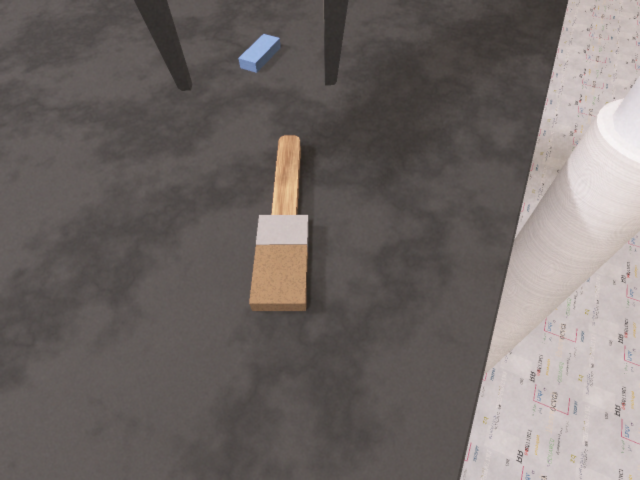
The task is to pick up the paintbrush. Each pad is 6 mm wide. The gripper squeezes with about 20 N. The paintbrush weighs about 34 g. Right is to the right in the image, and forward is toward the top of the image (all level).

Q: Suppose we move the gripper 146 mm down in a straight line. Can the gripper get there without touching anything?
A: No.
